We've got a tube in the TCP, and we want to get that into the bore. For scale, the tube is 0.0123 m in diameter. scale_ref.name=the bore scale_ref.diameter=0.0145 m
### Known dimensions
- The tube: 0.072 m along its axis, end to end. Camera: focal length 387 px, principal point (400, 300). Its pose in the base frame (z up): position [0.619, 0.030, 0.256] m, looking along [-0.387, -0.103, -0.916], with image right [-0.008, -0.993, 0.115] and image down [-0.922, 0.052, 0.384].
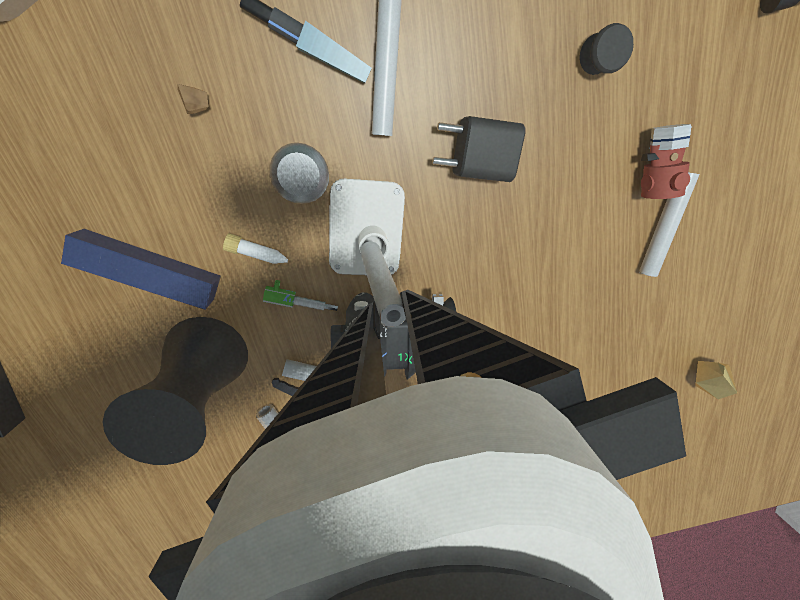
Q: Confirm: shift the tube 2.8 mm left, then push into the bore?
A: No. That move goes the wrong way. Swing the tube's back end 4 degrees left and 9 degrees closer to the camera, pivoting on its tip. Shift the tube 2.8 mm right. Then slide it straight in.
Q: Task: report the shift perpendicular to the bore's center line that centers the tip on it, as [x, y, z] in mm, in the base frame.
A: [0.8, -2.7, 0.0]
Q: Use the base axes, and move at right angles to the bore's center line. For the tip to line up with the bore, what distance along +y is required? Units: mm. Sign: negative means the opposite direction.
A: -2.7
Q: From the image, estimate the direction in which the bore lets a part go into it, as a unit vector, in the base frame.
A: [0.00, 0.00, -1.00]
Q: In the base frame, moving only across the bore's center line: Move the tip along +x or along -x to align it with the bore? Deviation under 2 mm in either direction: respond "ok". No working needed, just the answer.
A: ok
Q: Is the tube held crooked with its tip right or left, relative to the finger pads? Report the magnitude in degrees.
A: left, 3 degrees
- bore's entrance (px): (374, 248)
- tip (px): (370, 250)
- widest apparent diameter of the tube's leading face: 20 px
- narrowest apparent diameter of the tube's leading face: 18 px
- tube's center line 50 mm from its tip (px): (384, 291)
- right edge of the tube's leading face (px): (380, 248)
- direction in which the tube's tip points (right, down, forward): [-0.21, -0.51, 0.84]
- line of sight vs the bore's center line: 15 degrees
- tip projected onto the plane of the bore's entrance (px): (370, 249)
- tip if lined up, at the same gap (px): (374, 249)
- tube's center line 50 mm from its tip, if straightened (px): (374, 278)
